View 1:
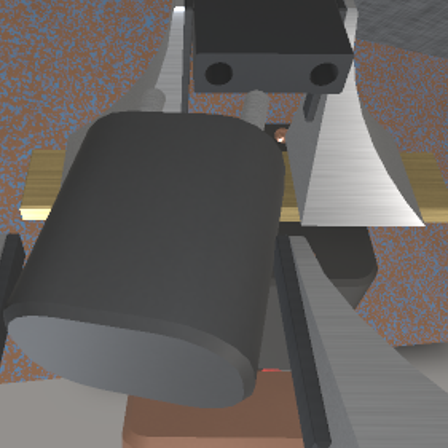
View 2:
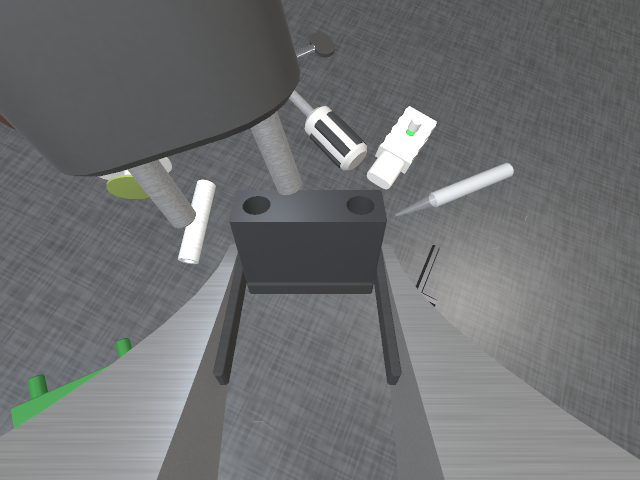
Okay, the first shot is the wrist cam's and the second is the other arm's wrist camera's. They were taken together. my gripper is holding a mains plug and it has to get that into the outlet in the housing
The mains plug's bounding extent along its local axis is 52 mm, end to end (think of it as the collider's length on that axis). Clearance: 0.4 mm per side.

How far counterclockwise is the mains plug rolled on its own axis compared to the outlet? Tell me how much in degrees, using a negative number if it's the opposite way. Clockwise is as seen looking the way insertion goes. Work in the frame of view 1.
10
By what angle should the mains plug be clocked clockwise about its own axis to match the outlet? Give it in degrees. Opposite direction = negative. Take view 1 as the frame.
10
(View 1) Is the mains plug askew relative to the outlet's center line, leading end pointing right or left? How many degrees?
Right, 13°
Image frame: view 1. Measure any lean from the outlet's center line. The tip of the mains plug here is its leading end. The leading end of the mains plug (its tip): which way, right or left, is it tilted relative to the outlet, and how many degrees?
Right, 13°
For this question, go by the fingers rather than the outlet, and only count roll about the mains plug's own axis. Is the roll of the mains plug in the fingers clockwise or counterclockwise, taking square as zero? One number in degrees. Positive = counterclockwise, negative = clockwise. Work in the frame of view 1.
10
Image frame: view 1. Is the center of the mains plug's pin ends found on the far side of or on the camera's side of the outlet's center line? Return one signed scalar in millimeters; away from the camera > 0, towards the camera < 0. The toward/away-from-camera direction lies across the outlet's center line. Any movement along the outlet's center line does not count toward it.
0
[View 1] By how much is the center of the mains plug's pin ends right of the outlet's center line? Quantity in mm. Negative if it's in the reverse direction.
-12
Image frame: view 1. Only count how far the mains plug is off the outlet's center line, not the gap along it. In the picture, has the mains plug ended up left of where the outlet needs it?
Yes
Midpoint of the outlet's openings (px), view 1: (271, 74)
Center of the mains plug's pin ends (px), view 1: (204, 96)
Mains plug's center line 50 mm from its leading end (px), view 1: (129, 347)
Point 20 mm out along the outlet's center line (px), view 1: (286, 155)
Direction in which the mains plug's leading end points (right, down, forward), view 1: [0.24, -0.78, 0.57]
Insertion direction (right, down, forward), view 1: [0.01, -0.81, 0.59]
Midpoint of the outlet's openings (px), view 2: (308, 205)
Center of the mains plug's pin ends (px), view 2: (237, 204)
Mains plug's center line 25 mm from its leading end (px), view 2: (149, 49)
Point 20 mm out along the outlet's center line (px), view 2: (304, 97)
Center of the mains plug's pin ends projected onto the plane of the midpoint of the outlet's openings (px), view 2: (240, 216)
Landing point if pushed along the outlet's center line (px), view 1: (204, 87)
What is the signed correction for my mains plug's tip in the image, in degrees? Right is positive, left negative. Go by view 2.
-13°
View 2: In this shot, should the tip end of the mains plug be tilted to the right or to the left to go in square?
It should be tilted to the left.
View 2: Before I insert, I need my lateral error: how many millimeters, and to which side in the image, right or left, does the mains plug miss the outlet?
12 mm, left
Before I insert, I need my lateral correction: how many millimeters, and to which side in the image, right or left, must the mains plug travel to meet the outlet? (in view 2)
12 mm, right
